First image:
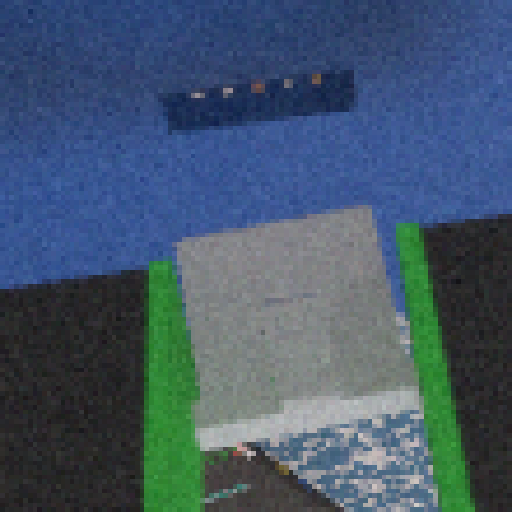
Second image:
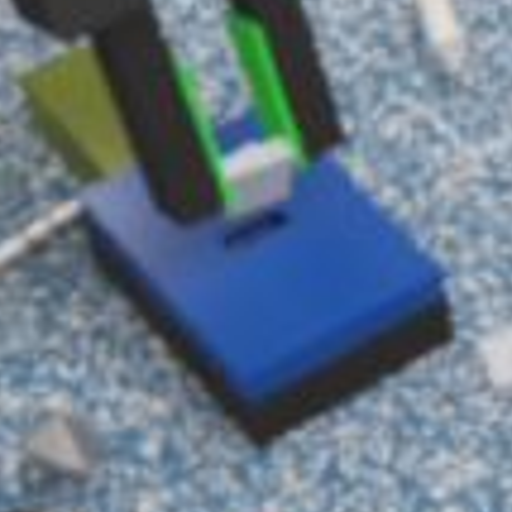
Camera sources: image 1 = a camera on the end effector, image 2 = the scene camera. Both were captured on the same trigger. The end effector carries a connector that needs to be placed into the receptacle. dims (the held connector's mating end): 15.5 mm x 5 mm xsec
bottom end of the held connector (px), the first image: (272, 233)
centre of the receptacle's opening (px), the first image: (259, 102)
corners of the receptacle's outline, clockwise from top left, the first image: (159, 94), (353, 69), (357, 109), (168, 134)
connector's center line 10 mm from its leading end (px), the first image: (297, 355)
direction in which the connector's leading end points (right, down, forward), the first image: [-0.19, -0.80, 0.56]
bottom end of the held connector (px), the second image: (253, 200)
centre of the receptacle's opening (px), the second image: (255, 229)
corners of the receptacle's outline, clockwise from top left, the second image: (219, 238), (279, 208), (291, 221), (232, 252)
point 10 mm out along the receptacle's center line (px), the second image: (249, 199)
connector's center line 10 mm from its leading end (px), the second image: (254, 172)
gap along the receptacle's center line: 11.3 mm
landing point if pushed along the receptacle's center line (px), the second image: (260, 235)
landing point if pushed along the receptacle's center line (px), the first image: (260, 117)
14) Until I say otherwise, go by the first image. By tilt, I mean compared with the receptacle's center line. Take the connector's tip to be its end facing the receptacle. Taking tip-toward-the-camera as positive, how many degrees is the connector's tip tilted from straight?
10.0 degrees
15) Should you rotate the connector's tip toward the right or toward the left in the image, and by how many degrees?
Toward the right, 5.1°
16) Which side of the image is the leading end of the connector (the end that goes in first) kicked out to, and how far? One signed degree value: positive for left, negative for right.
5.1°
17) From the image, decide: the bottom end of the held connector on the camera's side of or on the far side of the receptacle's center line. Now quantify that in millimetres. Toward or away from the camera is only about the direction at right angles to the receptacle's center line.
far side, 2.1 mm
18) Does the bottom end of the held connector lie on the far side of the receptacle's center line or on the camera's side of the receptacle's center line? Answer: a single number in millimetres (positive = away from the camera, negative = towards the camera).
2.1
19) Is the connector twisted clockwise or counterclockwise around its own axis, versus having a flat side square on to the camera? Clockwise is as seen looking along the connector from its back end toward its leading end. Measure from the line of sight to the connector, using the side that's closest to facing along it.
clockwise
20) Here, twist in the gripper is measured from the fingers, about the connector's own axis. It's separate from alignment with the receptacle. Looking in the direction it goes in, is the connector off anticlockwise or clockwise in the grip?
clockwise
